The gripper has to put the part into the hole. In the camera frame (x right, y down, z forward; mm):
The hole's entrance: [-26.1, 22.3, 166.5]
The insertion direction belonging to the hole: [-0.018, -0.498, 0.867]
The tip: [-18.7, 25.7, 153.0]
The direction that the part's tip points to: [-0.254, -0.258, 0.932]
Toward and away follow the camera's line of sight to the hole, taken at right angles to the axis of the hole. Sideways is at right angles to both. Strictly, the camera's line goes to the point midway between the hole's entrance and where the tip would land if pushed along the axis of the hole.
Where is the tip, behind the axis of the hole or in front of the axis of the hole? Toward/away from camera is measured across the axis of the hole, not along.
in front

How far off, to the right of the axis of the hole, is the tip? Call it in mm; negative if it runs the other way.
6.2

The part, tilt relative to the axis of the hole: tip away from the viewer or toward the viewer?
away

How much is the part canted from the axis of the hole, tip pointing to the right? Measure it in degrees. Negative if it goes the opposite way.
-10.7
